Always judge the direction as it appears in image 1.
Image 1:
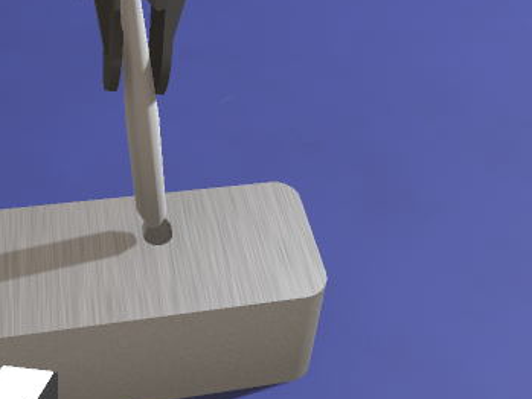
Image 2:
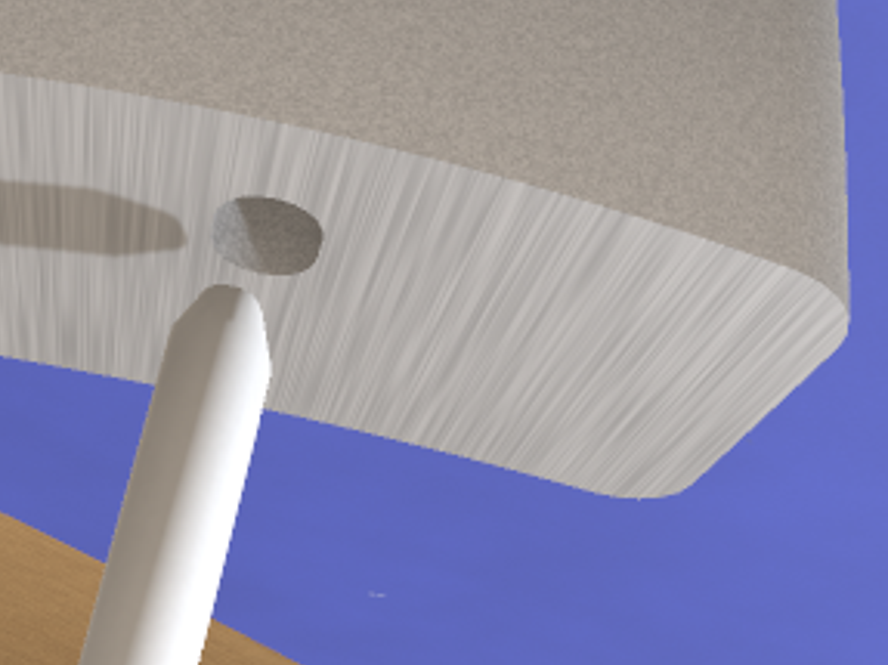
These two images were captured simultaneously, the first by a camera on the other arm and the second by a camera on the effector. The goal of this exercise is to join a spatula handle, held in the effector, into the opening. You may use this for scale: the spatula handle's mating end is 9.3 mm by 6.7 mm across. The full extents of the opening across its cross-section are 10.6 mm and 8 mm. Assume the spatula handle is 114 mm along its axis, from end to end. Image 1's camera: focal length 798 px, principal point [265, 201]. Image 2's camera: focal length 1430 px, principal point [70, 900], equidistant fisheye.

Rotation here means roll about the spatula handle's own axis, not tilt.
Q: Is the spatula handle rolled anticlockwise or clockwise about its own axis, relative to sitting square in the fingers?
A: Anticlockwise
